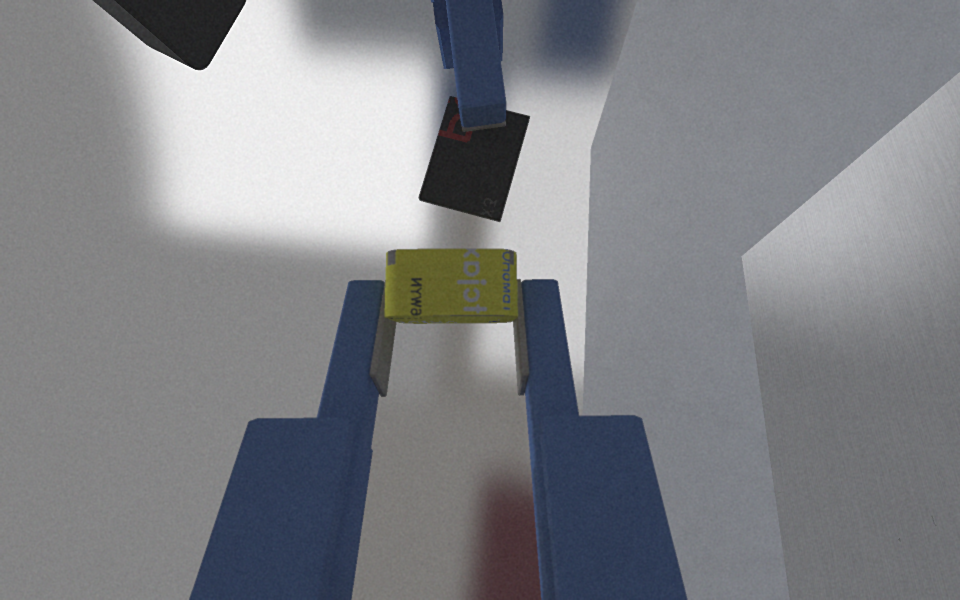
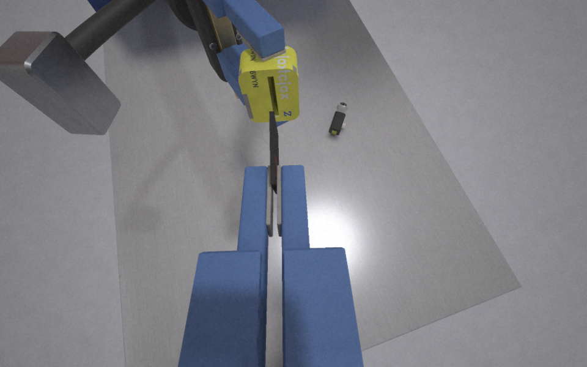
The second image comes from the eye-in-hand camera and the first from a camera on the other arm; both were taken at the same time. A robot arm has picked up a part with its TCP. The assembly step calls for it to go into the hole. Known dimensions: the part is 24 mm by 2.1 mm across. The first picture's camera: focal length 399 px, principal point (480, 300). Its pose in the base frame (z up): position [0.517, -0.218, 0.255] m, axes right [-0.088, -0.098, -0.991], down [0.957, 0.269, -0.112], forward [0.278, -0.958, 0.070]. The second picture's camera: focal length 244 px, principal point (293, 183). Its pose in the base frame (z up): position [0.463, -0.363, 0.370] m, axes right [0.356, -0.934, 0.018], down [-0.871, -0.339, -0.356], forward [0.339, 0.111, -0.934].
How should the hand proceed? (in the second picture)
Tilt the part's rear end 16 degrees to the near side, pivoting on its leading end. Move the part 0.002 m to the near side. Then push it straight in.
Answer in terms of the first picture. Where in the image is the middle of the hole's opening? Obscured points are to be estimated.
(452, 262)
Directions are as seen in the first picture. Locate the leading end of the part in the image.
(459, 210)
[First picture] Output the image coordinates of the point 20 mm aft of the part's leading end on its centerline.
(478, 145)
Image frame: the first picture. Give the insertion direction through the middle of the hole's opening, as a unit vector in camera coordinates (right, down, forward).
[0.01, 0.99, -0.13]
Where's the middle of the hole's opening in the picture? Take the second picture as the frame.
(273, 97)
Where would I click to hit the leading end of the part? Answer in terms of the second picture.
(274, 123)
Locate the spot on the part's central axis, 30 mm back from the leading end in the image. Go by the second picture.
(275, 185)
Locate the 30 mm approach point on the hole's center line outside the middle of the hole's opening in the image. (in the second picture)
(273, 146)
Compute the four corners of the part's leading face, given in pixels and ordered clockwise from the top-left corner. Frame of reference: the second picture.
(269, 111), (274, 111), (278, 133), (274, 133)
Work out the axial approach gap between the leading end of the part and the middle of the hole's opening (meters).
0.015 m
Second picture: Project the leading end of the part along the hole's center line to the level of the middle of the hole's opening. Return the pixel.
(274, 101)
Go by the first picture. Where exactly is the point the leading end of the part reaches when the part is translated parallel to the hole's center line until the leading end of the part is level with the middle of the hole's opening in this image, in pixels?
(459, 262)
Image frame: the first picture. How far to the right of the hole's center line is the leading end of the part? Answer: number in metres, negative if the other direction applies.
+0.002
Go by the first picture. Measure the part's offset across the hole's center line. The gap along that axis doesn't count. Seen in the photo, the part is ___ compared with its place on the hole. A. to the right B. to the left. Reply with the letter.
A
